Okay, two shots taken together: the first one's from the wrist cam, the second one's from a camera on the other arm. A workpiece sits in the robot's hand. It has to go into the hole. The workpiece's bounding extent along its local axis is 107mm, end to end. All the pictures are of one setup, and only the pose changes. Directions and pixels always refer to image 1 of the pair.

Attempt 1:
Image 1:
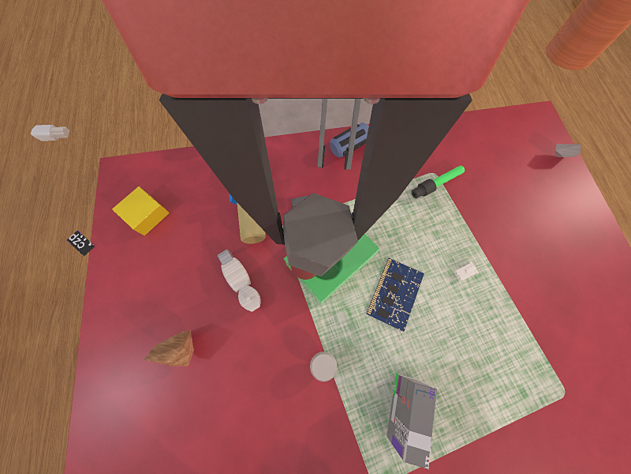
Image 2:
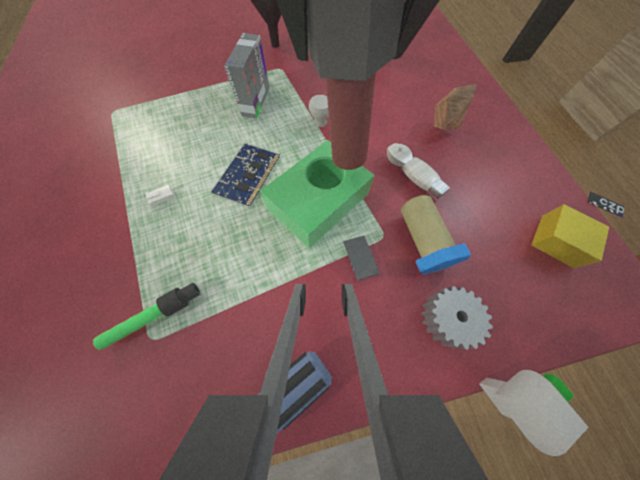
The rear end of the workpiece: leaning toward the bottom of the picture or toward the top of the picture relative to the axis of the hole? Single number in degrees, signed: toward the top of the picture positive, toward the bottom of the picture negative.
-1.7

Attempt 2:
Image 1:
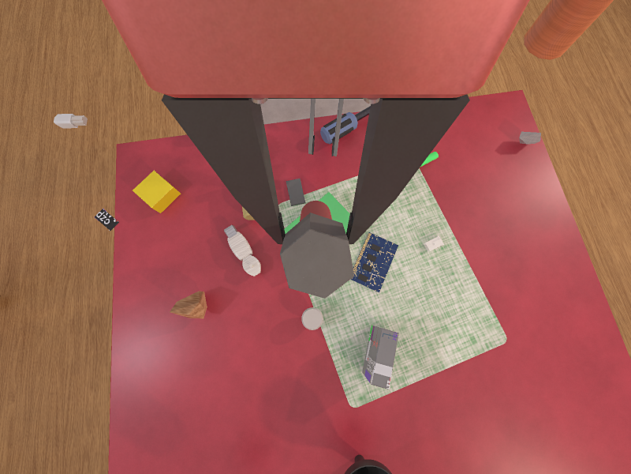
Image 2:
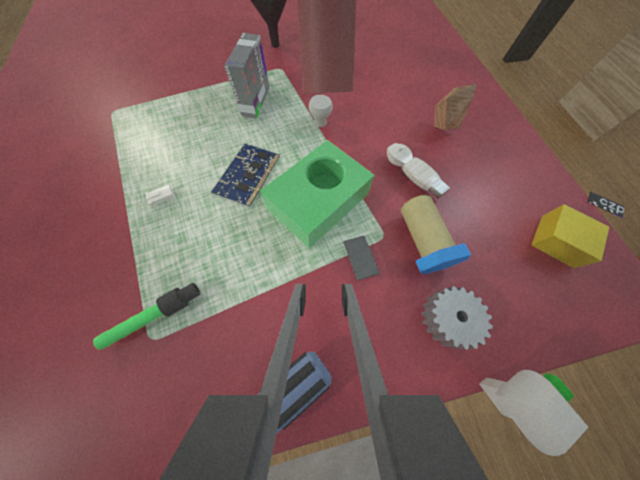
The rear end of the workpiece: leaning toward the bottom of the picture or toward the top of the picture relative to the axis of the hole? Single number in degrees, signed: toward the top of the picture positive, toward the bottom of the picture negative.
-34.4

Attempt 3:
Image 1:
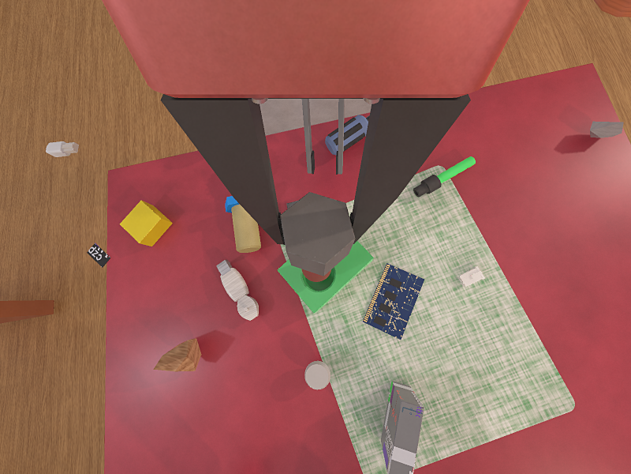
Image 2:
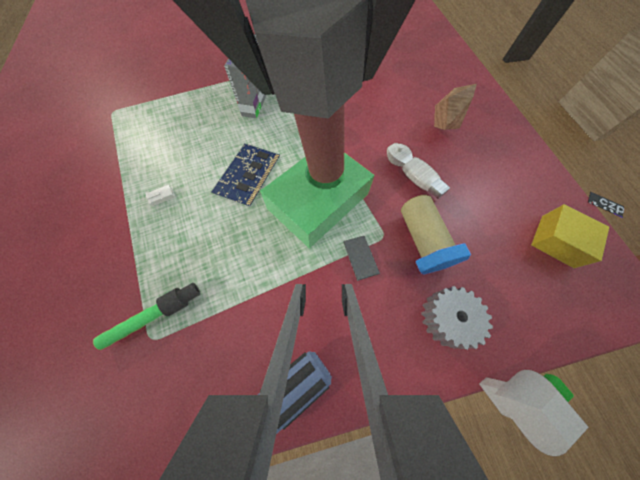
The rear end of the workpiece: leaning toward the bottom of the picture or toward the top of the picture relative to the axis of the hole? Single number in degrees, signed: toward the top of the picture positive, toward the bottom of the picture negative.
6.9
